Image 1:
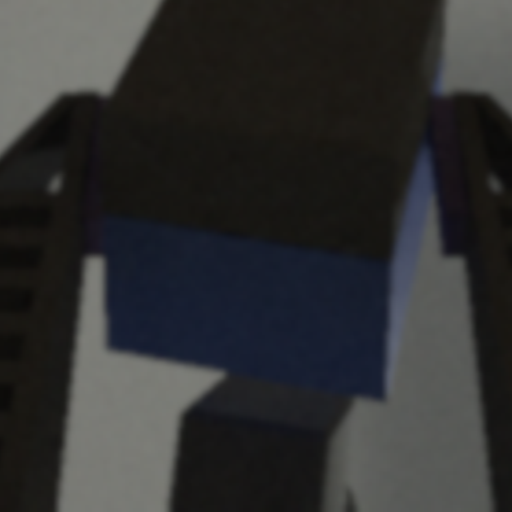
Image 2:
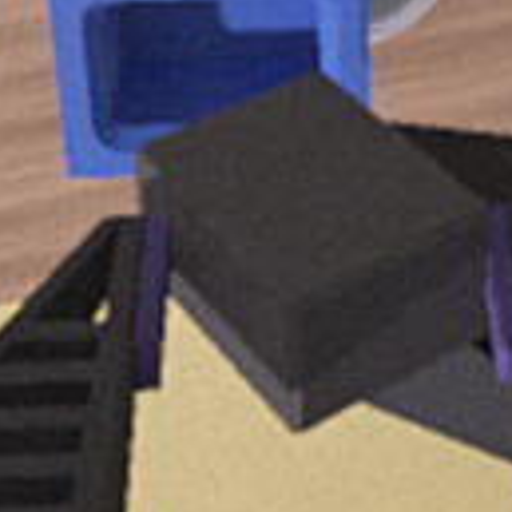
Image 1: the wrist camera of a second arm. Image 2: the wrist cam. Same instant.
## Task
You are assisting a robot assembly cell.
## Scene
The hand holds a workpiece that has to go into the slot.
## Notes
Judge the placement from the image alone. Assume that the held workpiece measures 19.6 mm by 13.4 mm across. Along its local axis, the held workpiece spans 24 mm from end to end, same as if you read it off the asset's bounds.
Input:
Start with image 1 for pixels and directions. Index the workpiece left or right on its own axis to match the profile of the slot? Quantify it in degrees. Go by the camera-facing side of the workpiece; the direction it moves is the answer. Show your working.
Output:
Across its leading end, its midline runs from (209, 387) to (337, 410)
Matched to the slot, that would run from (210, 387) to (337, 410)
So it's rolled about 0°
=> 0°

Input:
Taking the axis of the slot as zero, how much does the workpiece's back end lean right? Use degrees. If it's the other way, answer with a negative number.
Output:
-6

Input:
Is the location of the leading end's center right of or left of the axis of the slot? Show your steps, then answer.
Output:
Leading end at (273, 398), slot at (283, 254)
Gap along the axis ≈ 14.4 mm
Pushed straight in, it lands at (275, 271)
Its miss has a component of 7.3 px left
Scale that way ≈ 11.19 px/mm
Offset = 7.3 / 11.19 = 0.7 mm
=> Left

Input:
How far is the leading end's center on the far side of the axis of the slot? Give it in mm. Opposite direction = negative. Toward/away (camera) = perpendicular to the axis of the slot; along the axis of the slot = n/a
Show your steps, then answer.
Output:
Image 1: leading end at (273, 398), slot at (283, 254)
Image 2: leading end at (232, 164), slot at (213, 72)
Let g be the gap along the axis, d the offset away from image 1's camera, and s the offset to the right in image 1
s ≈ -0.7 mm
In image 1 it looks 12.4 mm out along the axis: 0.77 g - 0.64 d = 12.4
In image 2 it looks 2.2 mm across the axis (right is positive): -1.0 d - 0.1 s = 2.2
Solving: g = 14.3 mm, d = -2.1 mm
=> -2.1

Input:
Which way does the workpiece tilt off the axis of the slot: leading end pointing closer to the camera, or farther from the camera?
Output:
Farther

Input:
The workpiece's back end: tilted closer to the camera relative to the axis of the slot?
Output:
Yes
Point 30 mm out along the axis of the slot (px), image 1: (277, 510)
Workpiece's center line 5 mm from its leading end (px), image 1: (266, 457)
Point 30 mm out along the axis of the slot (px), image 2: (198, 289)
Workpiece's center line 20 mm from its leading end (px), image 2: (364, 292)
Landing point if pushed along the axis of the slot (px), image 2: (236, 69)

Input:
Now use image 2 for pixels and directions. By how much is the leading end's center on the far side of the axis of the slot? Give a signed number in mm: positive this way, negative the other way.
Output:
-0.4
